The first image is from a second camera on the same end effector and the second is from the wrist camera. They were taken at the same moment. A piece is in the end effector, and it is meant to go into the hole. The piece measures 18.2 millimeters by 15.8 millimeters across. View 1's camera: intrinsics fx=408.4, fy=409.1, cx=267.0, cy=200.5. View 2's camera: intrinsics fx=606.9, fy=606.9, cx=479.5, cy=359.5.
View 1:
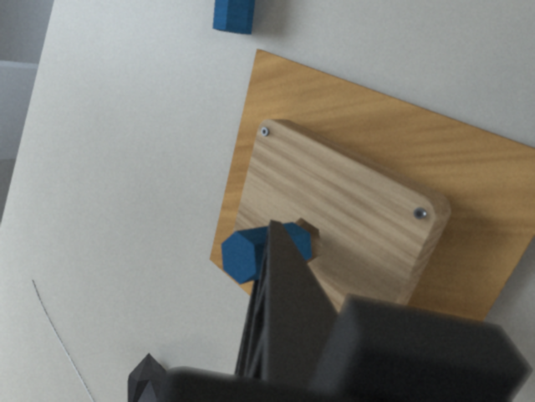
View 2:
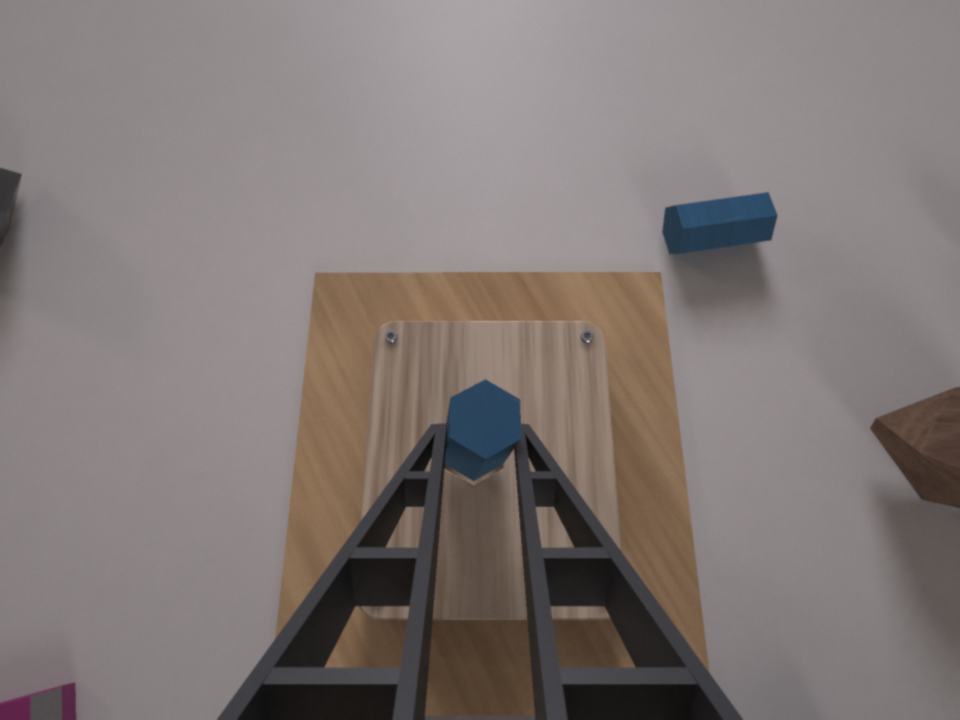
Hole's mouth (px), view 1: (303, 241)
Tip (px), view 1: (294, 244)
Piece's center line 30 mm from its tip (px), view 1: (240, 257)
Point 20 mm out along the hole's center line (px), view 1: (269, 252)
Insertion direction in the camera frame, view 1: [0.69, -0.13, 0.71]
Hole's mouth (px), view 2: (473, 451)
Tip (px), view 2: (473, 447)
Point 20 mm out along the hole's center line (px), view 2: (473, 434)
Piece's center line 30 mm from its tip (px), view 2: (484, 419)
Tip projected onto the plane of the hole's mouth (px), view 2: (473, 452)
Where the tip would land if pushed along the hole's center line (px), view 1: (304, 241)

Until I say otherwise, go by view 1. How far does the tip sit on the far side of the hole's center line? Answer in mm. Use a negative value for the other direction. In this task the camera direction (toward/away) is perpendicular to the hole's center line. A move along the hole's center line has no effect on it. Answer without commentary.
-0.2

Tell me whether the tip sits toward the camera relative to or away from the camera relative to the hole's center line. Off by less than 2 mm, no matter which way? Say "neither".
neither

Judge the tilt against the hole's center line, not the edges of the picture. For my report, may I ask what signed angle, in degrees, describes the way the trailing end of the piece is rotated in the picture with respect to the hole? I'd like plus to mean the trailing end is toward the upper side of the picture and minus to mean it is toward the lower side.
+3°

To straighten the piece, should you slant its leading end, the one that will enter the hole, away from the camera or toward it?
toward

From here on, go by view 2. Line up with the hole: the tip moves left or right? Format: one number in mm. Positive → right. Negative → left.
0.0
